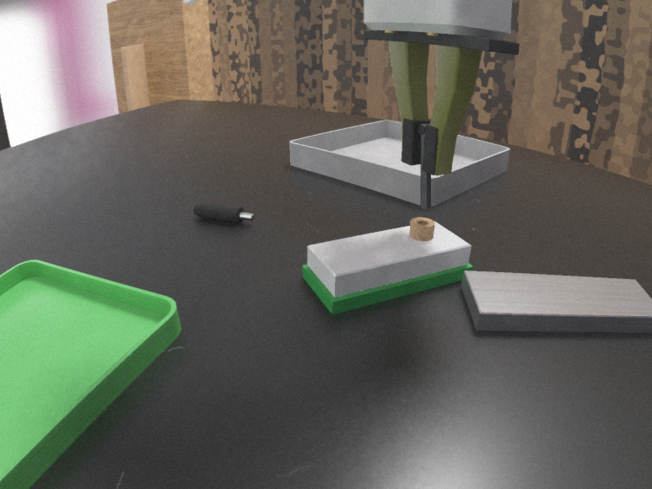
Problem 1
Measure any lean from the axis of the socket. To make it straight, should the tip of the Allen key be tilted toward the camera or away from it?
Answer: The tip should be tilted 10.6° away from the camera.

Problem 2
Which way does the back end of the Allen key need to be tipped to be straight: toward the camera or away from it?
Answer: The back end needs to be tipped toward the camera.

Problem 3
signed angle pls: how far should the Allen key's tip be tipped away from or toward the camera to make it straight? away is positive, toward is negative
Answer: +10.6°

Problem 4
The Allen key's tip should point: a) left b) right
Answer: a
